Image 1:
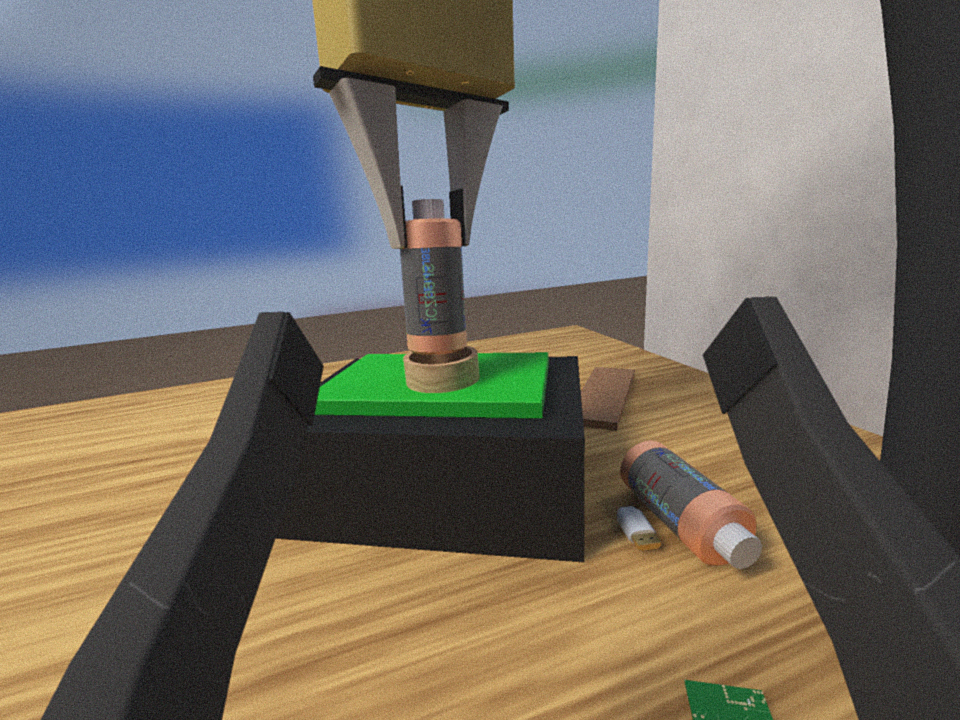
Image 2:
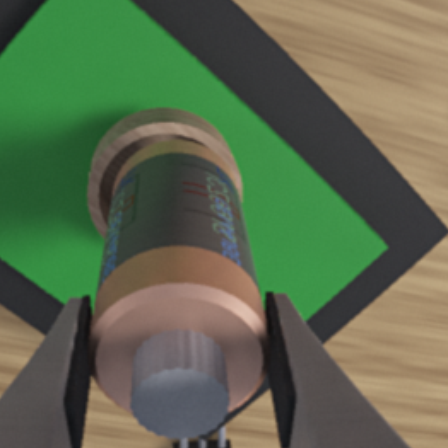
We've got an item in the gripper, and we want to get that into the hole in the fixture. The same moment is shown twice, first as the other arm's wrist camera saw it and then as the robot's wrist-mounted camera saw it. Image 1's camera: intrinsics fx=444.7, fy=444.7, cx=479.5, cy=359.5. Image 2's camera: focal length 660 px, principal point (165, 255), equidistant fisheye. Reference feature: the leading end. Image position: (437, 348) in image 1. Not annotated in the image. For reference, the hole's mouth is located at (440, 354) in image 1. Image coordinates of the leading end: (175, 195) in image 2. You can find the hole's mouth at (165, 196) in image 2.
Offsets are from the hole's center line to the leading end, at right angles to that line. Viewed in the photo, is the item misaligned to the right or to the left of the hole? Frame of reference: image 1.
Left
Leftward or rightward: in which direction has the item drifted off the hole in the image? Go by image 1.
Leftward
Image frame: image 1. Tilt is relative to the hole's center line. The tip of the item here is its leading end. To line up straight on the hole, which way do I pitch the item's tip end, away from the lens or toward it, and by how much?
Away from the lens, 4°
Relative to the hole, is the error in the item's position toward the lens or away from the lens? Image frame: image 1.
Toward the lens
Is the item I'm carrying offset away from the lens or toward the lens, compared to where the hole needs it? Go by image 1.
It's offset toward the lens.
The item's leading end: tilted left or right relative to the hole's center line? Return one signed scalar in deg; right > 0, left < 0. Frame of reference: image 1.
-2
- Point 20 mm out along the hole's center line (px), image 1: (437, 325)
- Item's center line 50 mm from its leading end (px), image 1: (432, 272)
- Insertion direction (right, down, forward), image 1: [0.07, 0.95, 0.30]
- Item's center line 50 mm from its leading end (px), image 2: (177, 283)
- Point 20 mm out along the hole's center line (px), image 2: (169, 223)
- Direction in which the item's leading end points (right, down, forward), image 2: [0.00, -0.52, 0.86]
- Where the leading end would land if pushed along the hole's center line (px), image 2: (174, 189)
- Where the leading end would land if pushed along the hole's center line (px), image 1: (438, 356)
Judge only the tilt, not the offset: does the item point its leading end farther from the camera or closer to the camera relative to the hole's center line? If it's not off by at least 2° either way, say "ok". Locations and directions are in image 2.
Closer
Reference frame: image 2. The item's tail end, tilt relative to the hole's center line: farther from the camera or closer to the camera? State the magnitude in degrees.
Farther, 2°
